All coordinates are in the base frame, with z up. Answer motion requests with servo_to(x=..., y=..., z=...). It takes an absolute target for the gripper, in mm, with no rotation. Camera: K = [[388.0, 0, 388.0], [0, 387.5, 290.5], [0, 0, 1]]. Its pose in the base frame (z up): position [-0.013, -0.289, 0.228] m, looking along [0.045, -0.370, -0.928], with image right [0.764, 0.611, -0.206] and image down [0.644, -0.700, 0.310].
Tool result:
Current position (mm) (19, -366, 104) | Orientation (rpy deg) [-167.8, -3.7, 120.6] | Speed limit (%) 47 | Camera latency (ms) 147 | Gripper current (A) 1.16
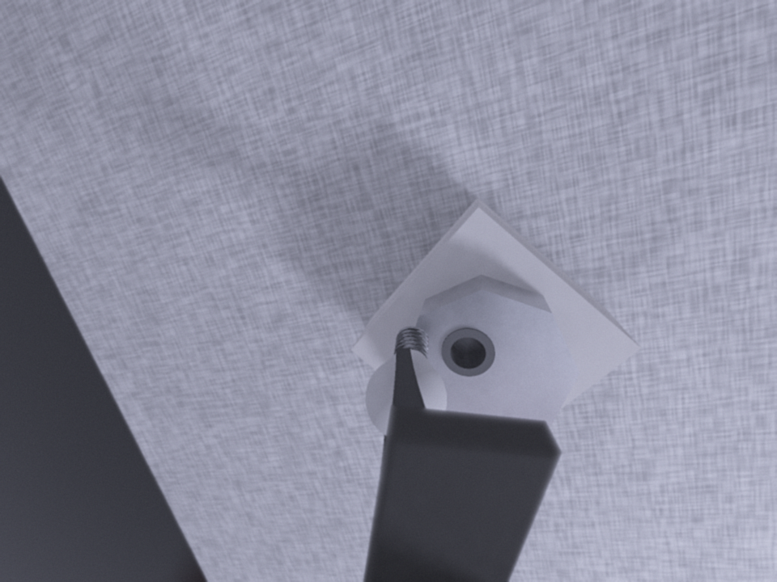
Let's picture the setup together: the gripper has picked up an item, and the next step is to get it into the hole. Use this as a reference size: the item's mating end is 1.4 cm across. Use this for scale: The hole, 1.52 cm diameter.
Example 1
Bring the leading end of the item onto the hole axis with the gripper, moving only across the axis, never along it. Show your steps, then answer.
Now at (19, -366, 104)
Move by (23, 9, 0)
x: 19 + 23 = 42
y: -366 + 9 = -357
z: 104 + 0 = 104
Final answer: servo_to(x=42, y=-357, z=104)

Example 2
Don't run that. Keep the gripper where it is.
servo_to(x=19, y=-366, z=104)
